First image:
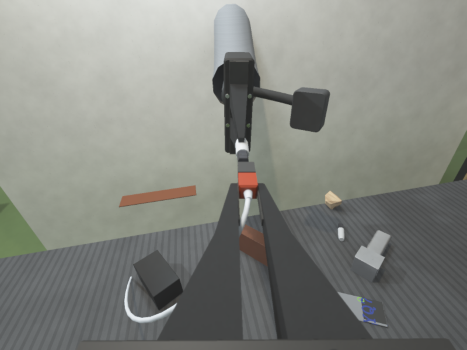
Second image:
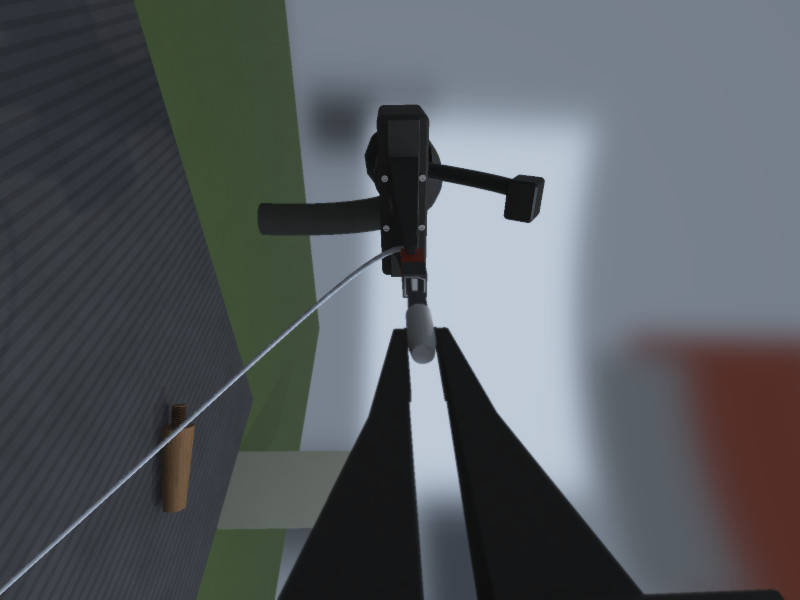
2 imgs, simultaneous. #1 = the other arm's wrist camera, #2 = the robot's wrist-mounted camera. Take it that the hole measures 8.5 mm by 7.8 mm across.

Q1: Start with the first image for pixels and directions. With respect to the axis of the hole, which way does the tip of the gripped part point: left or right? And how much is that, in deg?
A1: 0 deg
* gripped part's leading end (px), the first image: (243, 162)
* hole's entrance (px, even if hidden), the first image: (245, 168)
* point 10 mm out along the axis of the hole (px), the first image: (245, 161)
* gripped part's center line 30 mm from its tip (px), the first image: (241, 144)
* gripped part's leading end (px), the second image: (416, 298)
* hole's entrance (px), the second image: (414, 286)
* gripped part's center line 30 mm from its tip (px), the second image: (421, 341)
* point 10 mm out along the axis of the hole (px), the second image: (416, 298)
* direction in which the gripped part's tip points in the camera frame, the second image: [-0.03, -0.51, 0.86]
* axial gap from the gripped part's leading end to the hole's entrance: 8 mm
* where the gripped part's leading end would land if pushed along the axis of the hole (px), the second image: (415, 289)
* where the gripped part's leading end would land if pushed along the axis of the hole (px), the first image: (243, 168)
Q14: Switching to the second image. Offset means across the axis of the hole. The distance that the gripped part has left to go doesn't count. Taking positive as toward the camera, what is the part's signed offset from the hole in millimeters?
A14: -1 mm
